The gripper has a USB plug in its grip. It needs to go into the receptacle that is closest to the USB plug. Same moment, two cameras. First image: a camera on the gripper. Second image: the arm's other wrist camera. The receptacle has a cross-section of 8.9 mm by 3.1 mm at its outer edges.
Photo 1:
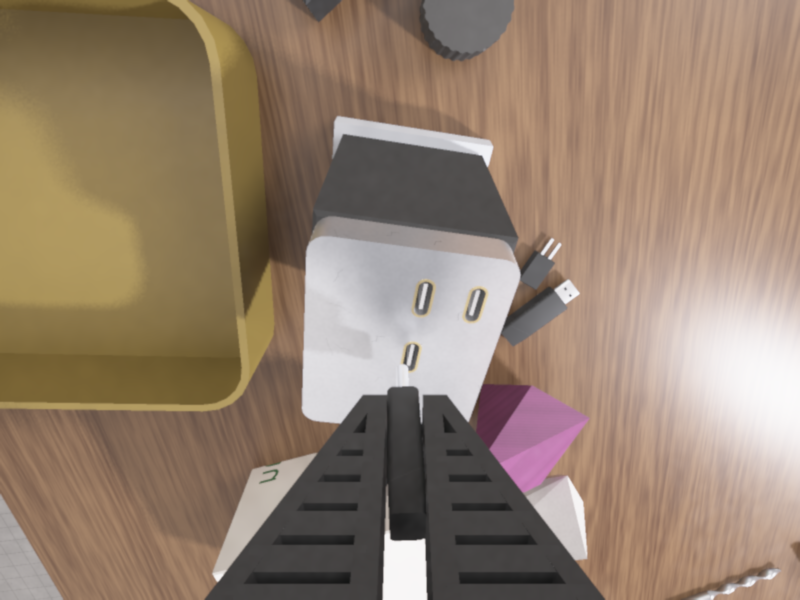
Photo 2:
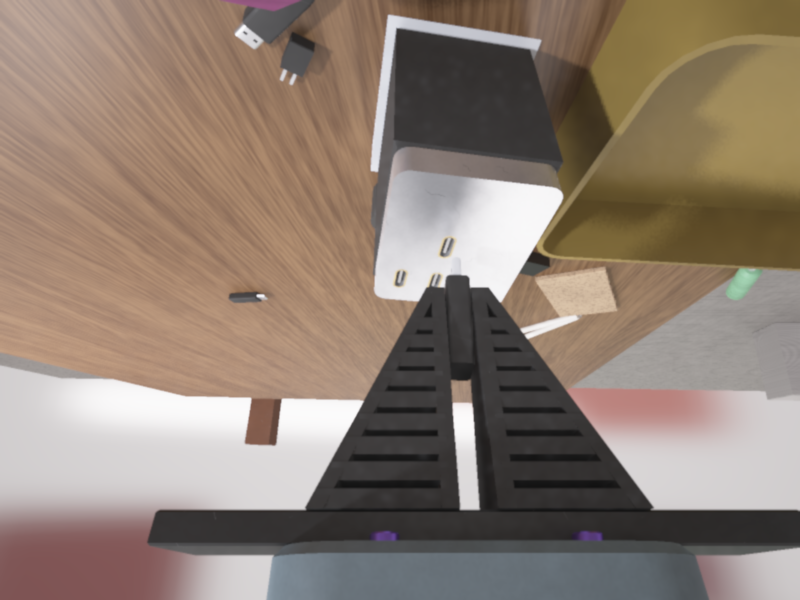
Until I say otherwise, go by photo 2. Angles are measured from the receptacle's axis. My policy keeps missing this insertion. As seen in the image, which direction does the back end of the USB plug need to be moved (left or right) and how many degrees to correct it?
Right, 2 degrees
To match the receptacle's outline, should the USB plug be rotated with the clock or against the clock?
with
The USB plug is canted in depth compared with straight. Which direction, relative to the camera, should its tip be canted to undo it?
Toward the camera
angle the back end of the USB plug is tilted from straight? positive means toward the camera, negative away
+2°
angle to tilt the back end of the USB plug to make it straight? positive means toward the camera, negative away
-2°
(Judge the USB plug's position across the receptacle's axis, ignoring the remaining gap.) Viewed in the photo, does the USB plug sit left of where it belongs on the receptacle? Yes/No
No
